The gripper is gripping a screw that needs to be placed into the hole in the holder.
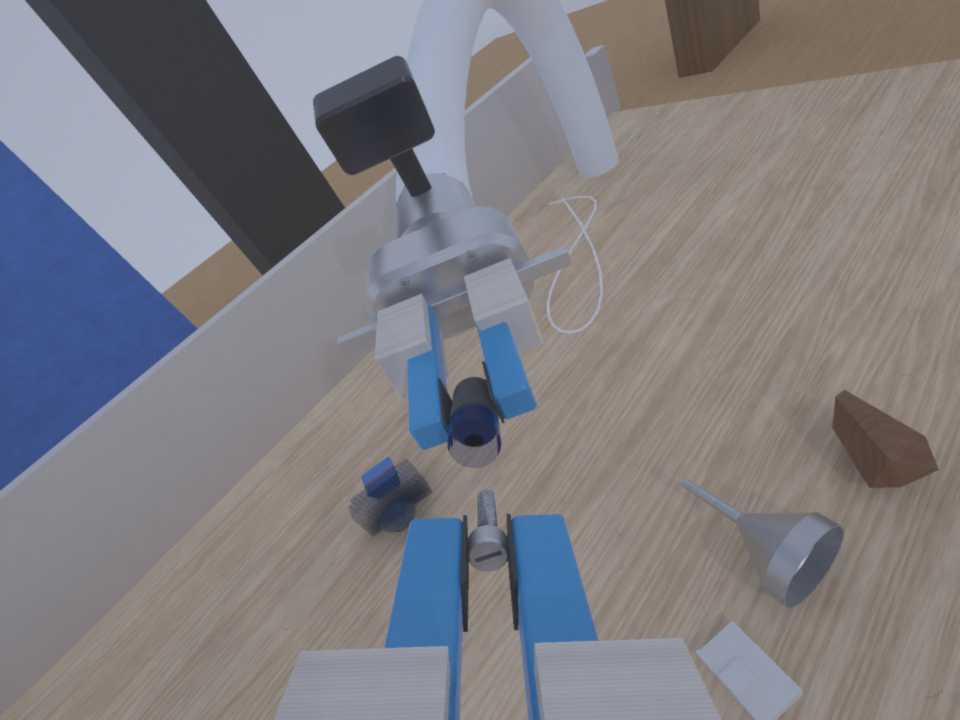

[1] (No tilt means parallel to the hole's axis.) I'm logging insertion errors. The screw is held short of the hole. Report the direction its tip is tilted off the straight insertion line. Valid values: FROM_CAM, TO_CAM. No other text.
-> TO_CAM

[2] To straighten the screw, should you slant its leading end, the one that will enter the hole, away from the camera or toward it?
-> away

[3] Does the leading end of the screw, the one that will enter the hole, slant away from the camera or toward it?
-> toward

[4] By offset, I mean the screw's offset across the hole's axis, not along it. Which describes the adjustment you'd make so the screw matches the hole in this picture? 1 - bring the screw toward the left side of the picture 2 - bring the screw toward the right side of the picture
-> 1

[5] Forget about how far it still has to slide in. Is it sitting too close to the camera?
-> No

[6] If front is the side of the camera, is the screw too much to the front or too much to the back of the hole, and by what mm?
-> Too much to the back, 2.4 mm.

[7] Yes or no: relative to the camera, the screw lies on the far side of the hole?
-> Yes
